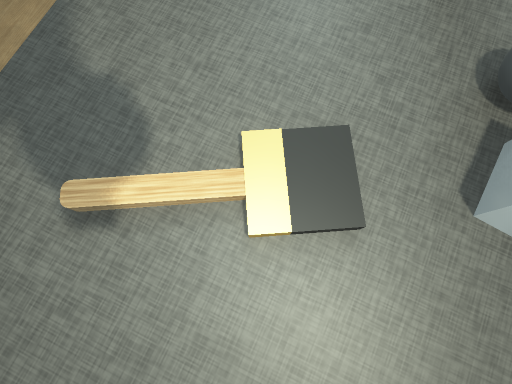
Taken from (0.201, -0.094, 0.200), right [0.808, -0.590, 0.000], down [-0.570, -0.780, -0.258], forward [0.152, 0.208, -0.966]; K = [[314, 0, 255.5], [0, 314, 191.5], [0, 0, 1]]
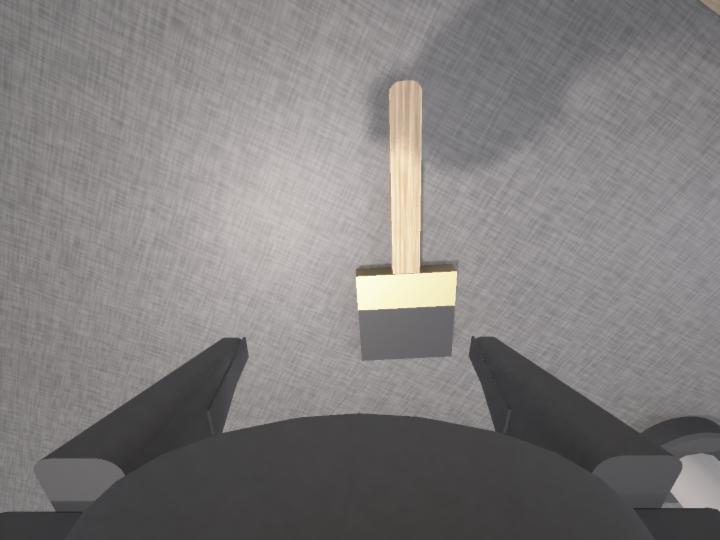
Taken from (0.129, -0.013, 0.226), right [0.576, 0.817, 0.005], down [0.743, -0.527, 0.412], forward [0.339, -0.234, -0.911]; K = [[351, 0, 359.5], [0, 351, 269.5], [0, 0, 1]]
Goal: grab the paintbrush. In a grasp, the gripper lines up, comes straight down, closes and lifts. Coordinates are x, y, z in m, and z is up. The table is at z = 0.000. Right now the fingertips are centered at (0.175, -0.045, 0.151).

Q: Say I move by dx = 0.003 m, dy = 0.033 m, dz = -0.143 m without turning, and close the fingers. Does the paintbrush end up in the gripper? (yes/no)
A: yes
